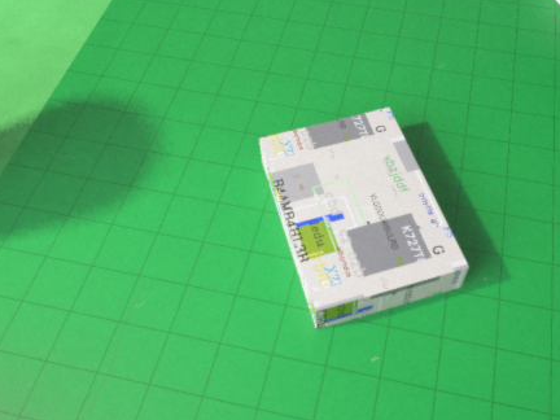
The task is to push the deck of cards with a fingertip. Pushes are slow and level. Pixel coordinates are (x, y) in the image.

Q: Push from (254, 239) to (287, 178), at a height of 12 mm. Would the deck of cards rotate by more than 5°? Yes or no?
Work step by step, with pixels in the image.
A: In the image, it goes mostly up.
The center of mass is at (355, 209). Projected to the push's height, it's at (356, 204).
The push's line passes left of the center of mass.
Pushing up, left of the center of mass, turns it clockwise.
Answer: Yes
